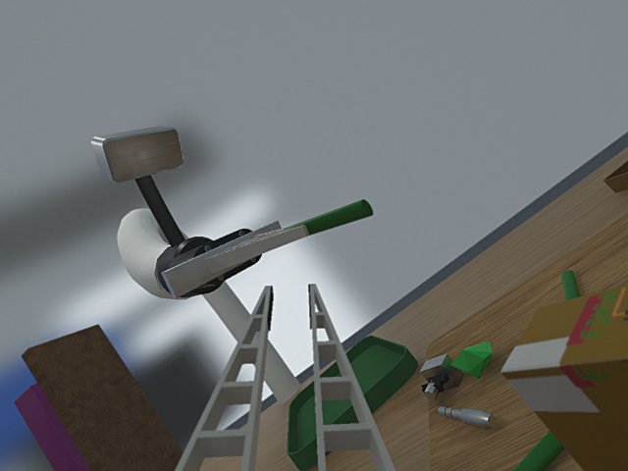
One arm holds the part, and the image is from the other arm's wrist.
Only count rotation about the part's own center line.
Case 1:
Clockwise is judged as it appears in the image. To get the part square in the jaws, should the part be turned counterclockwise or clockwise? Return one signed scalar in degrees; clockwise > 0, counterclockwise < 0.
27.0

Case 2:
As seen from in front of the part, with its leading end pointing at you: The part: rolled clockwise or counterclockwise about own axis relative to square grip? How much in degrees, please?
counterclockwise, 27.0°

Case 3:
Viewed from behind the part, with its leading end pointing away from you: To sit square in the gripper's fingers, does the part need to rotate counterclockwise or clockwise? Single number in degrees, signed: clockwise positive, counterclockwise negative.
-27.0

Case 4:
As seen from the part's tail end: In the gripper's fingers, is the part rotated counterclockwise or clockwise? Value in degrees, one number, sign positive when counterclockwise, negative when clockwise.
-27.0
